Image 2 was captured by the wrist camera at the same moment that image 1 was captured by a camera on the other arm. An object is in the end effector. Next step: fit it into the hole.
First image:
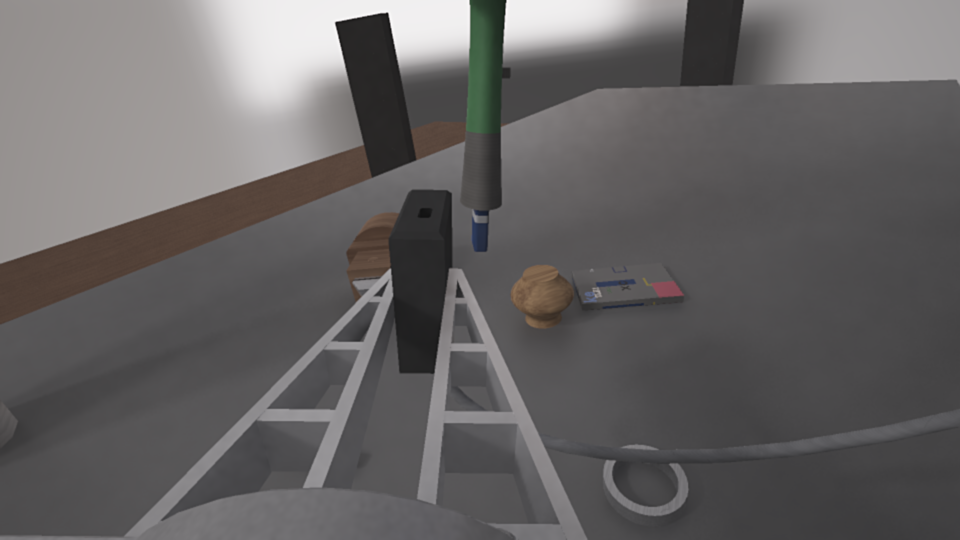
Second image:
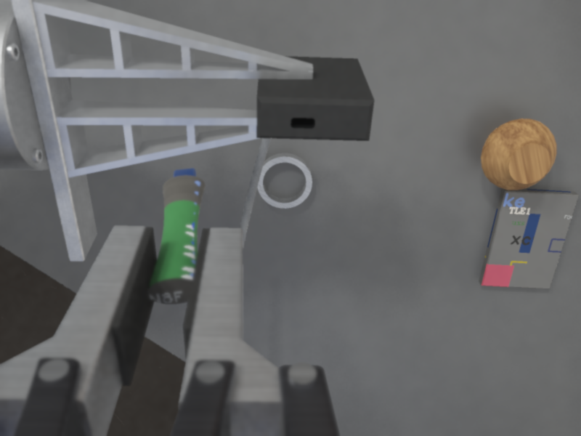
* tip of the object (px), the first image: (479, 246)
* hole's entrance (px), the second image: (302, 123)
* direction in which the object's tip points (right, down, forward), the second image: [-0.11, -0.56, 0.82]
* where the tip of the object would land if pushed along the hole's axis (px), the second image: (188, 161)
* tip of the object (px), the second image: (185, 172)
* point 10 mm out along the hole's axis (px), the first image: (423, 176)
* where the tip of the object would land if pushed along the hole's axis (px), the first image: (478, 278)
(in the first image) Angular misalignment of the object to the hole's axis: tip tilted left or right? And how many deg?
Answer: left, 1.1°
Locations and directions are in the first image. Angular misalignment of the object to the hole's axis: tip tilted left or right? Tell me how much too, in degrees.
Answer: left, 1.1°
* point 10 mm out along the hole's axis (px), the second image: (304, 136)
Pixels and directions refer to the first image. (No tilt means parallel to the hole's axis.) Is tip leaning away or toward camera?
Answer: toward
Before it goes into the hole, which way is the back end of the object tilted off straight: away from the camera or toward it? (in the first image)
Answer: The back end is tilted 5.5° away from the camera.
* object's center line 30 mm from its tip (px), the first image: (485, 78)
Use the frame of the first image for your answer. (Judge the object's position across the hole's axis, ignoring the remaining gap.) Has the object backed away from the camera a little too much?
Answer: No
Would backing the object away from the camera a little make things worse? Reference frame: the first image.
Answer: No
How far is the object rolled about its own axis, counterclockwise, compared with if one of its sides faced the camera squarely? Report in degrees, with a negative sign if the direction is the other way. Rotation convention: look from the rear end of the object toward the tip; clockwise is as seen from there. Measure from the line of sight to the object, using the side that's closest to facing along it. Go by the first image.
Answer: 6.4
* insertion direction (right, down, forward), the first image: [-0.02, 0.88, 0.47]
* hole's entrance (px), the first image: (425, 212)
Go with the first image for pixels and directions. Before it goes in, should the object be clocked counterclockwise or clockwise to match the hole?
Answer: clockwise
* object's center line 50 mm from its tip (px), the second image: (176, 274)
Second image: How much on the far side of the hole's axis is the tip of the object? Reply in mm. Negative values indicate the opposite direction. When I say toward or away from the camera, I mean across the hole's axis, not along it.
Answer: 18.6
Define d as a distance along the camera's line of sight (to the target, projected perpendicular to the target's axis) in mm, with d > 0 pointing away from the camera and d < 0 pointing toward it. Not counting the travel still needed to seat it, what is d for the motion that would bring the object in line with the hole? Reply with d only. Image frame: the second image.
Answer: -18.6
